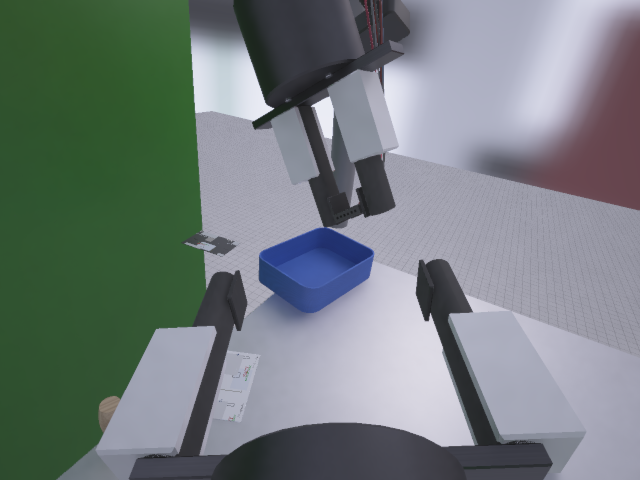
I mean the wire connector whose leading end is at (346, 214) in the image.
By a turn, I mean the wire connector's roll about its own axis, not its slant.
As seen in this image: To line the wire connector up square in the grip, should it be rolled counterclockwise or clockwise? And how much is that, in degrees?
clockwise, 6 deg
